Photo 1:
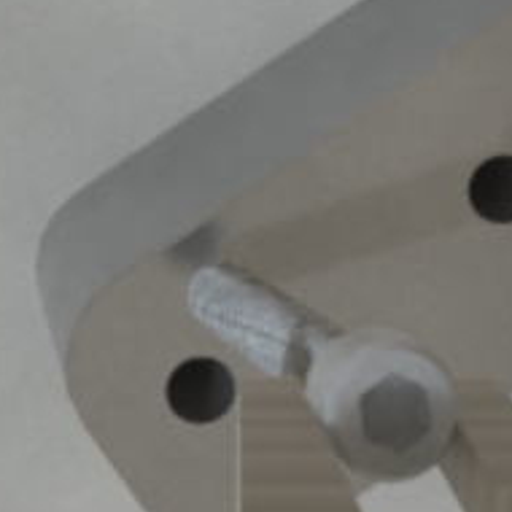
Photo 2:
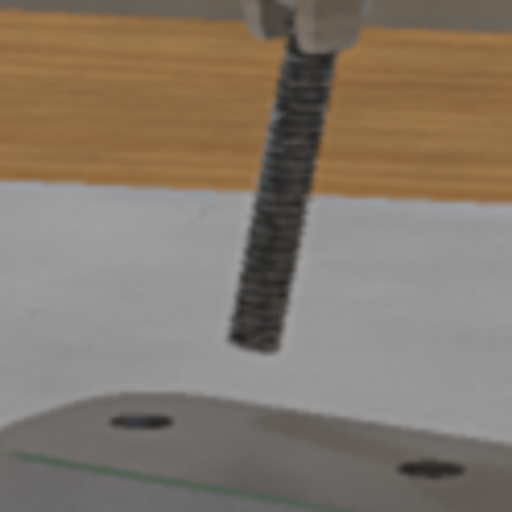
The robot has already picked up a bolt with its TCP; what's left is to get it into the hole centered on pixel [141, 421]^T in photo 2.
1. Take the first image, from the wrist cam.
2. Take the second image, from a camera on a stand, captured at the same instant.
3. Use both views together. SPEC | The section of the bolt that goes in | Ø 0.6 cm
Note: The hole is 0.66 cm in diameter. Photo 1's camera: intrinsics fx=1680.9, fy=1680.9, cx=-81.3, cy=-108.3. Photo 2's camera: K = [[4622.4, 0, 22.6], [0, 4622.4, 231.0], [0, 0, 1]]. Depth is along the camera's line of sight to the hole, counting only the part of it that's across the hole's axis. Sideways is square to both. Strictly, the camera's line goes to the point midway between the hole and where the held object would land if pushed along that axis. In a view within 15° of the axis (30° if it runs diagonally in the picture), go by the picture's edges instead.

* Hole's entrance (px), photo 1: (200,390)
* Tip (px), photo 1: (220,294)
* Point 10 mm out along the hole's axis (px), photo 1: (224,438)
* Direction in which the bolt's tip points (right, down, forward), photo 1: [-0.11, 0.04, 0.99]
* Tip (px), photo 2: (252,346)
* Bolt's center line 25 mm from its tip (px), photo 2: (300,105)
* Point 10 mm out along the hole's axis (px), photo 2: (141,323)
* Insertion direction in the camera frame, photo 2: [0.00, 0.98, 0.20]
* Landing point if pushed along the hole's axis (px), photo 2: (251,412)
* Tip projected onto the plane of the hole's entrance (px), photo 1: (204,267)
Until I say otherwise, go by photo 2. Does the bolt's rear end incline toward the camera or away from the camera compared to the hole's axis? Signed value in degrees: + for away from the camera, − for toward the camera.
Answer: -1
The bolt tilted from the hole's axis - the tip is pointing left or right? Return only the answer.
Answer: Left
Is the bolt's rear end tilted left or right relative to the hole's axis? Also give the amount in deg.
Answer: Right, 11°
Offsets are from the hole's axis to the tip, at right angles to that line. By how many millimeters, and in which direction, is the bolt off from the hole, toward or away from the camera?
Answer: 4 mm away from the camera
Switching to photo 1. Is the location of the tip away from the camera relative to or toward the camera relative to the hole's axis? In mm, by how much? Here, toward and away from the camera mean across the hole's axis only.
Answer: Toward, 10 mm
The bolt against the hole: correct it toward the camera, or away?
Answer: away
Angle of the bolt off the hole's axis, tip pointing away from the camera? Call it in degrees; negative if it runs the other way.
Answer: +7
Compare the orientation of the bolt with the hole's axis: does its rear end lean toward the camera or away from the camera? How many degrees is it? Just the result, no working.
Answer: Toward, 7°
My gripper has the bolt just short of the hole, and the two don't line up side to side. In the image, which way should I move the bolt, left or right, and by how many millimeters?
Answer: Left, 6 mm
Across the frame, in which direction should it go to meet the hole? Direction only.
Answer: left
